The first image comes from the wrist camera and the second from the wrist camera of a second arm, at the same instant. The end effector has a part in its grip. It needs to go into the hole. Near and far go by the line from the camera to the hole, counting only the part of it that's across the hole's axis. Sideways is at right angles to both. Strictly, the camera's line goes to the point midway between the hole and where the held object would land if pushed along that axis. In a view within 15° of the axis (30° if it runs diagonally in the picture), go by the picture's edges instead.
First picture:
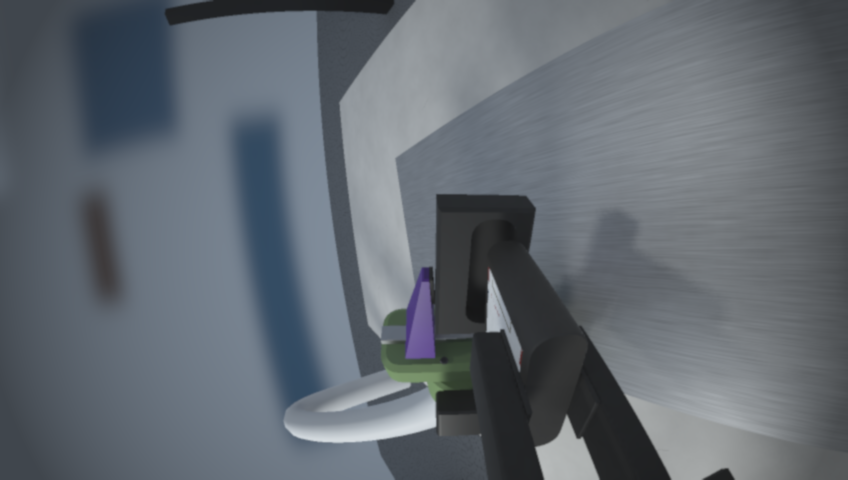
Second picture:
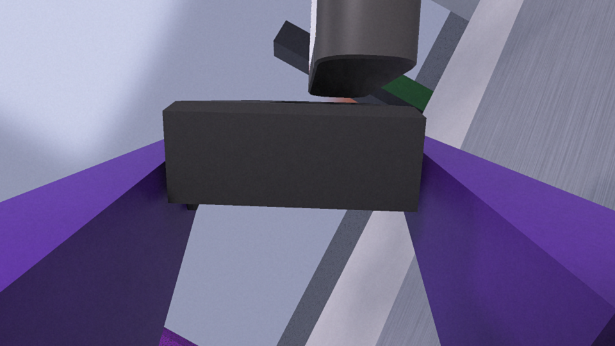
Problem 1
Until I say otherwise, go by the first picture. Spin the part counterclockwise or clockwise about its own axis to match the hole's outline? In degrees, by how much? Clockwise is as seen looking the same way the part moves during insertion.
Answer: 4° clockwise
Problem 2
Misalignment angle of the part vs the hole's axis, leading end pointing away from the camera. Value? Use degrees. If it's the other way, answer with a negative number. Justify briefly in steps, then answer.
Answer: If it were straight, the part would be seen about 40° from end-on
It's seen about 35° from end-on
Its tail end leans 40 - 35 = 5° towards the camera, so its leading end points away from the camera
=> 5
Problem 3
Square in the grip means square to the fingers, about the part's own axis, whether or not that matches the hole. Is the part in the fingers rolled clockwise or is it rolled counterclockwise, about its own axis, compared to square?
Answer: Counterclockwise
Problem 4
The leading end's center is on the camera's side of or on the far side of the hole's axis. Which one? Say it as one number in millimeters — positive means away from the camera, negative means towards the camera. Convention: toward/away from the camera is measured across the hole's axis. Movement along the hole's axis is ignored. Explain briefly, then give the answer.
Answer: The first picture: leading end at (504, 295), hole at (490, 276)
The second picture: leading end at (348, 84), hole at (318, 102)
Let g be the gap along the axis, d the offset away from the first picture's camera, and s the offset to the right in the first picture
s ≈ 3.6 mm
In the first picture it looks 9.7 mm out along the axis: 0.59 g + 0.8 d - 0.02 s = 9.7
In the second picture it looks 4.1 mm out along the axis: 1.0 g - 0.01 d = 4.1
Solving: g = 4.2 mm, d = 9.1 mm
=> 9.1
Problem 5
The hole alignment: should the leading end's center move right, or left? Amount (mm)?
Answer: 3.6 mm left
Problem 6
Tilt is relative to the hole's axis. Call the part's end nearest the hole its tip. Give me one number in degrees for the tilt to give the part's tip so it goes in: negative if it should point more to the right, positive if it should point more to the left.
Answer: -3°
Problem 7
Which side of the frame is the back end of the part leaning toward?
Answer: Right
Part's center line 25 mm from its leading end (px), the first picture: (519, 330)
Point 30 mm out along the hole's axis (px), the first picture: (503, 324)
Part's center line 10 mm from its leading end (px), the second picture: (350, 38)
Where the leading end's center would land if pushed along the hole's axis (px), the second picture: (347, 103)
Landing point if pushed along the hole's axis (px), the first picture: (502, 289)
